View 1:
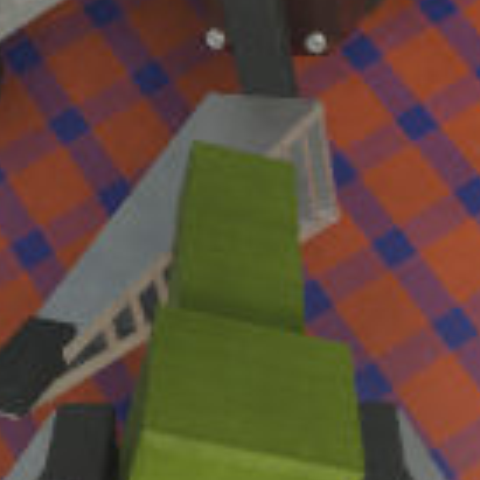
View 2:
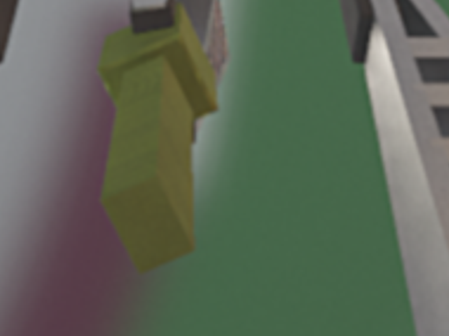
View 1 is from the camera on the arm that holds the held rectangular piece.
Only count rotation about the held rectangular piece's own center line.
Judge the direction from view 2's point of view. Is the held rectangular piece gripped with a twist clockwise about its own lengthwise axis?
no
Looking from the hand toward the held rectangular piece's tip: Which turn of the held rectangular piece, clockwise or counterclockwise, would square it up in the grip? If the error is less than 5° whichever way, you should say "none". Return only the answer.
counterclockwise
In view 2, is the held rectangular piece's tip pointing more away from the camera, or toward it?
toward
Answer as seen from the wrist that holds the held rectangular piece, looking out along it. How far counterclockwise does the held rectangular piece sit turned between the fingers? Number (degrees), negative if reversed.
-15
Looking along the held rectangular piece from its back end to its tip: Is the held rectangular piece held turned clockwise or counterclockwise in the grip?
clockwise
